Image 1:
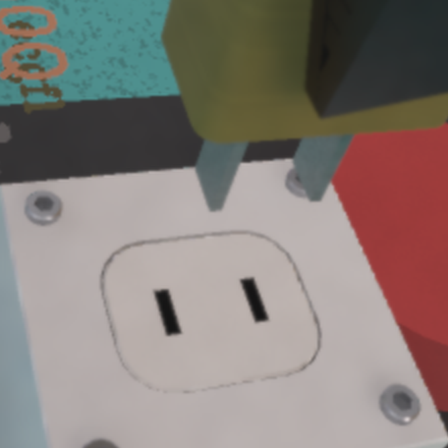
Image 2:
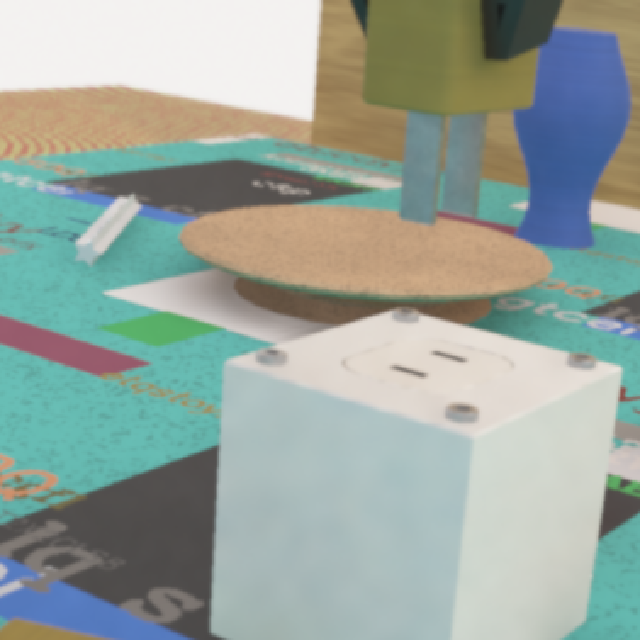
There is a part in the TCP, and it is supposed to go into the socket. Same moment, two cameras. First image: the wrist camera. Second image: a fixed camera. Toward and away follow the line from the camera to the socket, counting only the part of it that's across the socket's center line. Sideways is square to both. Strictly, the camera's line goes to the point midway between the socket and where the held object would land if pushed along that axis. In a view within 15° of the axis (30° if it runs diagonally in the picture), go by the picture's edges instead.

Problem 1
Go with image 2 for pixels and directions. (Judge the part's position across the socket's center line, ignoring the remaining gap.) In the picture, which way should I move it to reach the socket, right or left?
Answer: right

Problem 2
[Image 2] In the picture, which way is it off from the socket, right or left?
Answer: left

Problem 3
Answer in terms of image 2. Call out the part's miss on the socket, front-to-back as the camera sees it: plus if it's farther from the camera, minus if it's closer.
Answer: +0.6 mm

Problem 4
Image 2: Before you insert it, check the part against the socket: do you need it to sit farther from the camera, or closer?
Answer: Closer
